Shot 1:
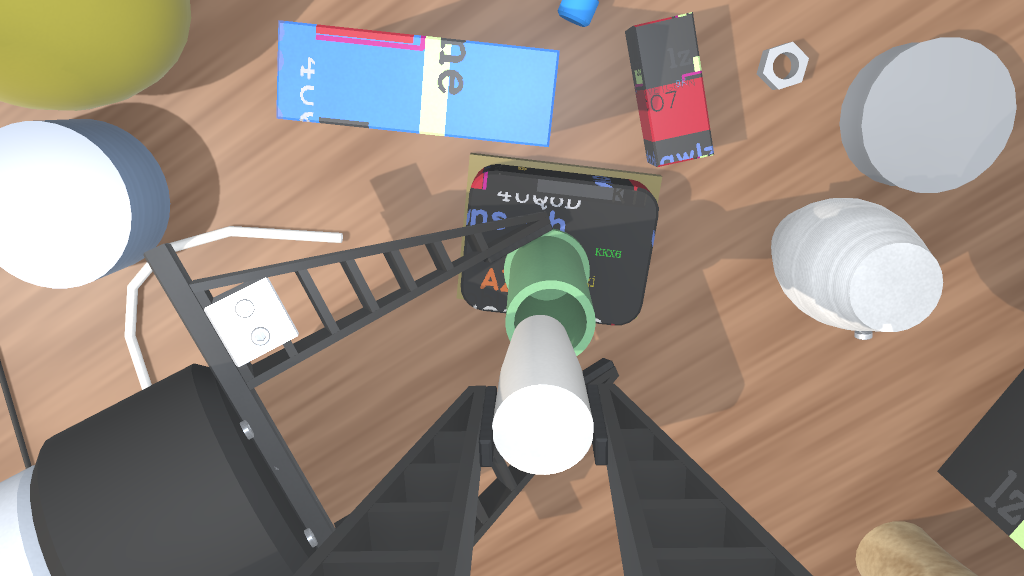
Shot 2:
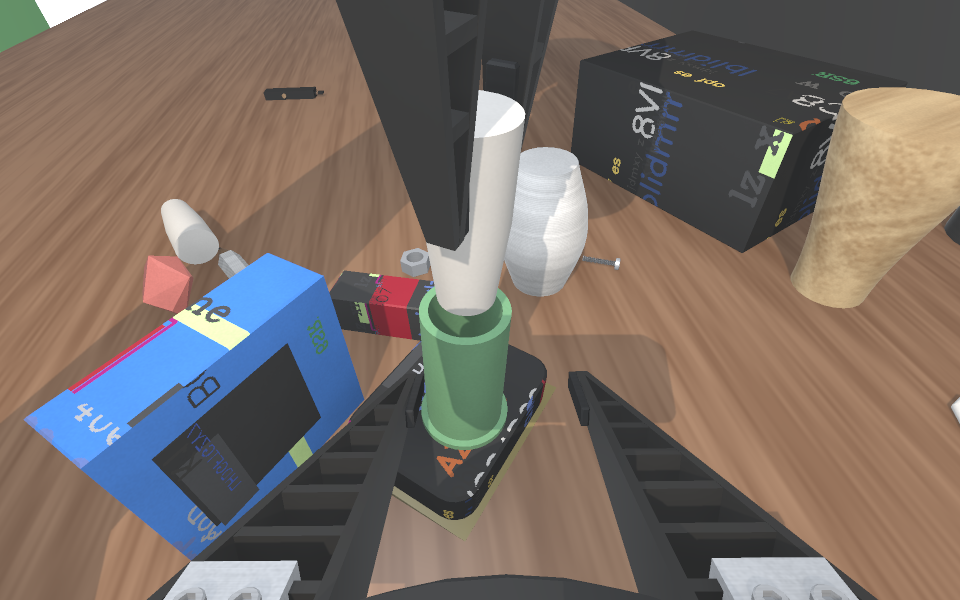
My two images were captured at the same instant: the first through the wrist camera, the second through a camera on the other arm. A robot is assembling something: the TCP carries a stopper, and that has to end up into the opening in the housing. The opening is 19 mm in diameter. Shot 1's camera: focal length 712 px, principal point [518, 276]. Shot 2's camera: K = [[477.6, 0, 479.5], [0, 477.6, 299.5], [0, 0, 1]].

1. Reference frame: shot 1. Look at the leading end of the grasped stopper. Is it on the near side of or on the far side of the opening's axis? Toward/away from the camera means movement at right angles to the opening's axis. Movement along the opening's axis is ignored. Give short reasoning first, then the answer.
Shot 1: tip at [540, 340], opening at [550, 323]
Shot 2: tip at [466, 294], opening at [465, 309]
Let g be the gap along the axis, d the offset away from shot 1's camera, and s the offset to the right in shot 1
s ≈ -2.9 mm
In shot 1 it looks 4.2 mm out along the axis: 0.37 g + 0.93 d + 0.02 s = 4.2
In shot 2 it looks 3.5 mm out along the axis: 0.7 g - 0.27 d + 0.67 s = 3.5
Solving: g = 8.3 mm, d = 1.3 mm
So: Far side

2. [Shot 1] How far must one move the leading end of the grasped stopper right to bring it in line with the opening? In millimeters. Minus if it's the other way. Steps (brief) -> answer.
Tip at [540, 340], opening at [550, 323]
Gap along the axis ≈ 8.3 mm
Pushed straight in, it lands at [539, 328]
Its miss has a component of 11.0 px left
Scale that way ≈ 3.82 px/mm
Offset = 11.0 / 3.82 = 2.9 mm
So: 2.9
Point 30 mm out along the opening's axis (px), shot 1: [554, 373]
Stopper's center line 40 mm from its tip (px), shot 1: [542, 420]
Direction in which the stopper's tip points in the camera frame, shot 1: [0.02, -0.31, 0.95]
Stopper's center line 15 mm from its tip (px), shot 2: [466, 244]
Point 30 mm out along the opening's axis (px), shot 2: [466, 209]
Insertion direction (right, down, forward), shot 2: [-0.03, 0.71, 0.70]
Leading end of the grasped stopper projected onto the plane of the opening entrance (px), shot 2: [466, 318]

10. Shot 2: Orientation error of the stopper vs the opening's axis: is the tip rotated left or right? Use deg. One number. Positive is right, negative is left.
0
